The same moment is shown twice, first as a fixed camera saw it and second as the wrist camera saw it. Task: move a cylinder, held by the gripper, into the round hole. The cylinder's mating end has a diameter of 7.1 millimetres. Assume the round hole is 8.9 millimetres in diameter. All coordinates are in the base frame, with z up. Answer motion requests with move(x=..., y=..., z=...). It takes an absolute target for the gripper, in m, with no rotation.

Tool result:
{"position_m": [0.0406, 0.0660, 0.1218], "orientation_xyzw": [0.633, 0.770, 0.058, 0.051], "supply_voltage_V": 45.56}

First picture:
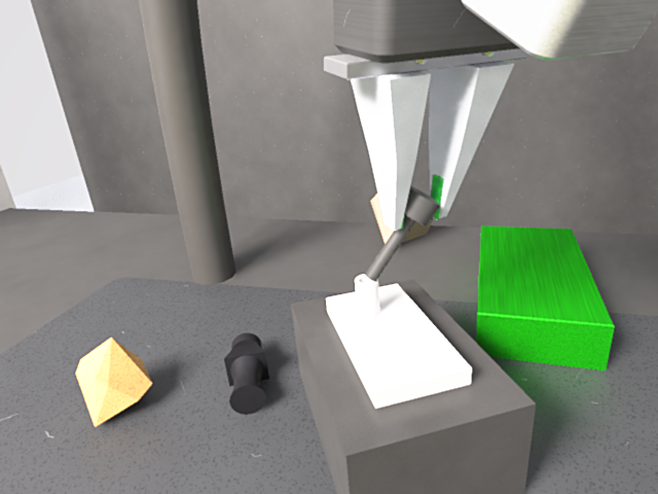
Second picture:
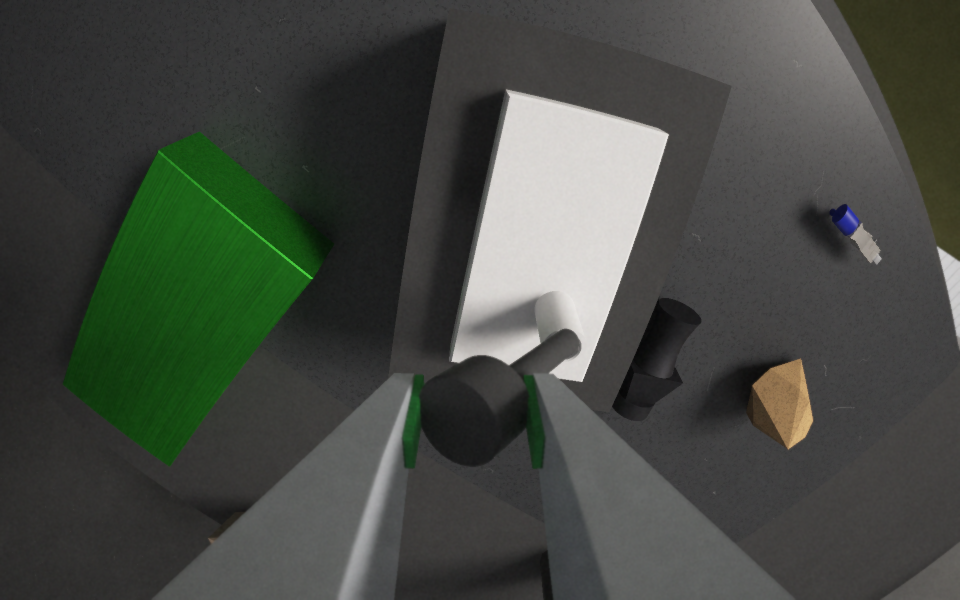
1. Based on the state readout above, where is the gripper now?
[0.0406, 0.0660, 0.1218]
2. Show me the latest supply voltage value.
45.56 V
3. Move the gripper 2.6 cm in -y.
move(x=0.0406, y=0.0400, z=0.1218)
